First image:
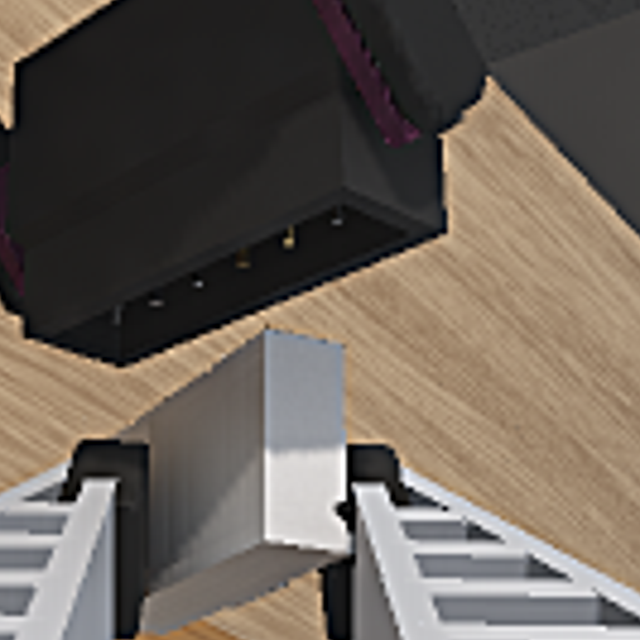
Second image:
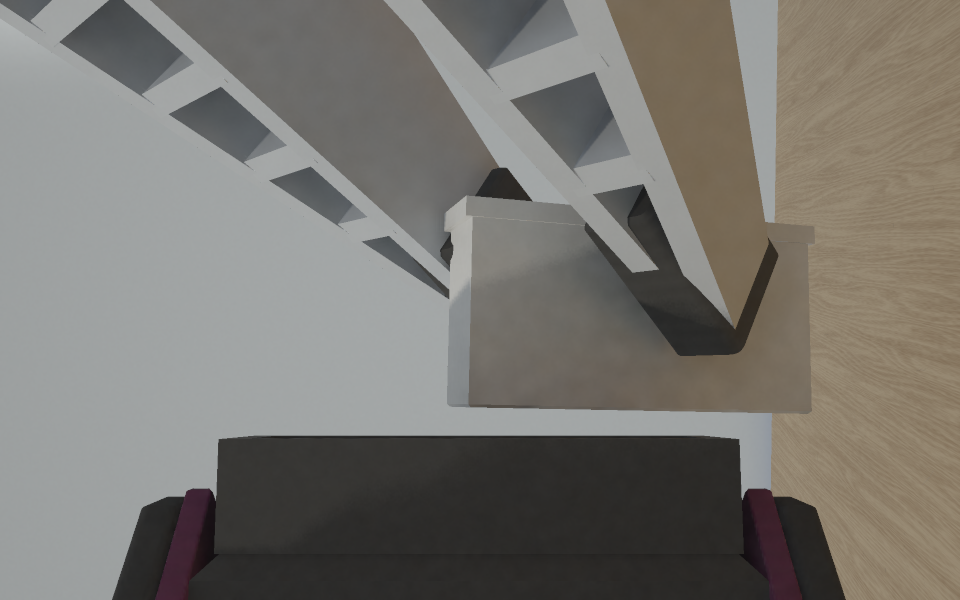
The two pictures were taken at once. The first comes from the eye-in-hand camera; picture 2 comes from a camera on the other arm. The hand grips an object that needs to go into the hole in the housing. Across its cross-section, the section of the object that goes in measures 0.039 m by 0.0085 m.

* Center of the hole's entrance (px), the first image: (219, 288)
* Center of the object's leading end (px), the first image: (213, 395)
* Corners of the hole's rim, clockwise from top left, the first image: (51, 335), (342, 203), (412, 234), (119, 358)
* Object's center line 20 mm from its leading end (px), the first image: (209, 584)
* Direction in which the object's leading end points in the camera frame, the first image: [0.02, -0.92, 0.40]
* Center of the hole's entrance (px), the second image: (478, 437)
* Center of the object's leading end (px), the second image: (631, 410)
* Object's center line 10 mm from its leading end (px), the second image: (631, 317)
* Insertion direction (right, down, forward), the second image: [0.00, 0.99, -0.13]
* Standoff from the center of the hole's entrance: 2 mm
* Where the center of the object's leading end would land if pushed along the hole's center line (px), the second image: (632, 433)
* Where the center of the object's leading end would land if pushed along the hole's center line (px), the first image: (213, 373)

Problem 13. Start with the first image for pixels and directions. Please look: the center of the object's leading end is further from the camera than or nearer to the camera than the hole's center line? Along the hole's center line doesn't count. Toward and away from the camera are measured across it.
Further

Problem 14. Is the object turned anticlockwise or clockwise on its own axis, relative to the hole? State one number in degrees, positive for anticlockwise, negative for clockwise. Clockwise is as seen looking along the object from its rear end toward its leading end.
16.4

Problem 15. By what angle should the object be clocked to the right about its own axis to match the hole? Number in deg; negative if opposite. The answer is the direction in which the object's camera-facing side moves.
16.4

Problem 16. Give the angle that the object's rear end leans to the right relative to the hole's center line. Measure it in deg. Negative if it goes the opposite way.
-1.3

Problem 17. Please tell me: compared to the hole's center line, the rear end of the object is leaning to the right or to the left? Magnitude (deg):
Left, 1.3°

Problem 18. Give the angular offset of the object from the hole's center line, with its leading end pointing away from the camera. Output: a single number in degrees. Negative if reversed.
-0.4

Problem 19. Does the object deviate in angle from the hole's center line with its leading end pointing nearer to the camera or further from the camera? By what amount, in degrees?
Nearer, 0.4°

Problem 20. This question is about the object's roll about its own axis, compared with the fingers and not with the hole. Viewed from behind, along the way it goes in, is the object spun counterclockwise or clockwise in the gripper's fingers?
clockwise

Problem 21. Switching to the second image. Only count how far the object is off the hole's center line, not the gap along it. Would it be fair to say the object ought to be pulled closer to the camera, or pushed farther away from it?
pulled

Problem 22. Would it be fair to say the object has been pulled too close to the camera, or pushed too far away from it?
pushed
